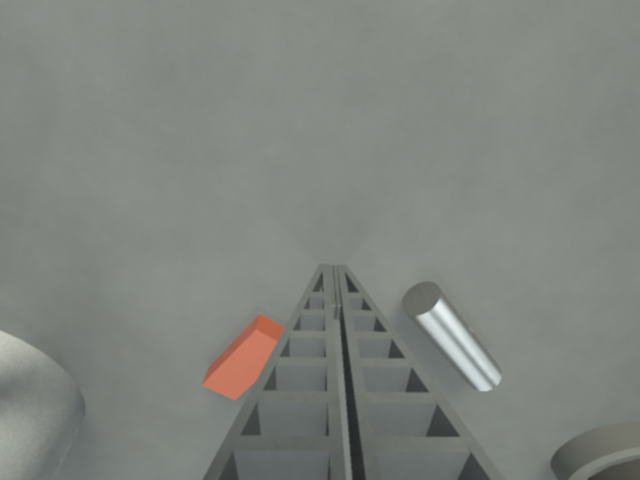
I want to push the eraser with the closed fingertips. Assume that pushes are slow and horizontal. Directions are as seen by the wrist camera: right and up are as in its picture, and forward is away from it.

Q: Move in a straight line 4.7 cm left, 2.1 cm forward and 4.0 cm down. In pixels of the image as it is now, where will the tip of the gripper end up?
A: (249, 335)

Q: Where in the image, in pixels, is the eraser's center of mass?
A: (246, 358)

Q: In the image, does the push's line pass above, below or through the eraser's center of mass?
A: Above it

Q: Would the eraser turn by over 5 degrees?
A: Yes.
